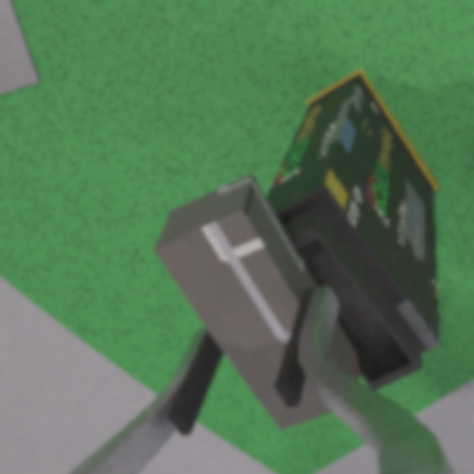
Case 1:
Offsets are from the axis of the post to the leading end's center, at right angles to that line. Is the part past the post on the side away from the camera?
No

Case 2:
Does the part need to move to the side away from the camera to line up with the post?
Yes

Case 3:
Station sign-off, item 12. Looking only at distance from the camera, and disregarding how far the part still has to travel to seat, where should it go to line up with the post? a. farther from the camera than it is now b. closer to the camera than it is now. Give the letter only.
a

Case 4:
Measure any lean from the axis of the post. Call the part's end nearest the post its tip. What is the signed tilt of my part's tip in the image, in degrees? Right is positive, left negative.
-6°

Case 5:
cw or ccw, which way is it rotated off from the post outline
cw

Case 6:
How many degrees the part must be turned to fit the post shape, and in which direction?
9° counterclockwise

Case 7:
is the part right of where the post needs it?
no
